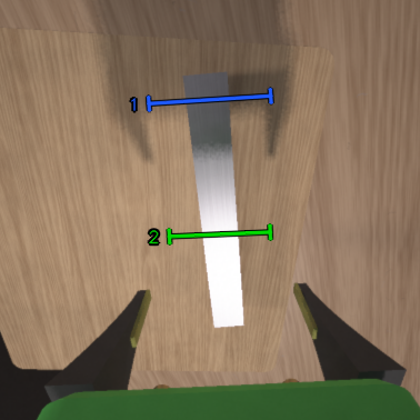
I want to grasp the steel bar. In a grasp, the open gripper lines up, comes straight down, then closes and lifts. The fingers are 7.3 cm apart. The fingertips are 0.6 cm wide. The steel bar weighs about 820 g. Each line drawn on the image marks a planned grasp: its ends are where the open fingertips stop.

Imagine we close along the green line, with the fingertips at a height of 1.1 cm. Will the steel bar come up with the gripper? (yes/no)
yes
